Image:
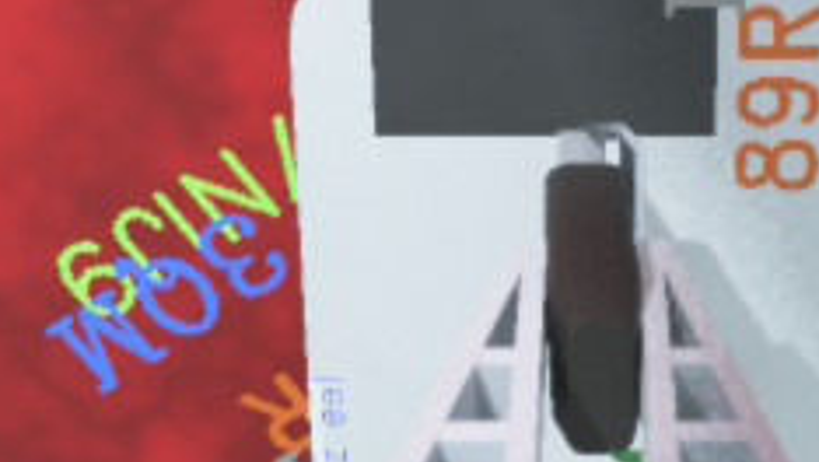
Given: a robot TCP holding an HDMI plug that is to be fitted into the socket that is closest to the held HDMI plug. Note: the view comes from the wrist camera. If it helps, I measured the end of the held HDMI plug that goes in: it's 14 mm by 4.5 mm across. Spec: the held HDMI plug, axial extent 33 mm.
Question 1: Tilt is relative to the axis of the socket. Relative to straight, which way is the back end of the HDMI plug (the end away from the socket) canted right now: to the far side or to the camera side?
Camera side
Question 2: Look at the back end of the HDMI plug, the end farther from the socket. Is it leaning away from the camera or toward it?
Toward it
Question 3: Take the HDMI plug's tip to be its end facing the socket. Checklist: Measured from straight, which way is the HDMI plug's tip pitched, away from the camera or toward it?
The tip is pitched 3° away from the camera.
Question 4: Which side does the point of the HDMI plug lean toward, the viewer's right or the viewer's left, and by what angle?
The viewer's left, 4°
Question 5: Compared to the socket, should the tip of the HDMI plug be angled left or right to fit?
Right.
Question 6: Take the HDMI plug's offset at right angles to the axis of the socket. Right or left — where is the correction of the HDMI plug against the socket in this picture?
Right
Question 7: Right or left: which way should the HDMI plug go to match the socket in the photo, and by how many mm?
Right, 3.5 mm
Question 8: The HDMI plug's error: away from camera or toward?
Toward the camera.
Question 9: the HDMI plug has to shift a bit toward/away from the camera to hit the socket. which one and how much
away, 4.5 mm
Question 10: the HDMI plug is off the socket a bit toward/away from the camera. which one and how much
toward, 4.5 mm
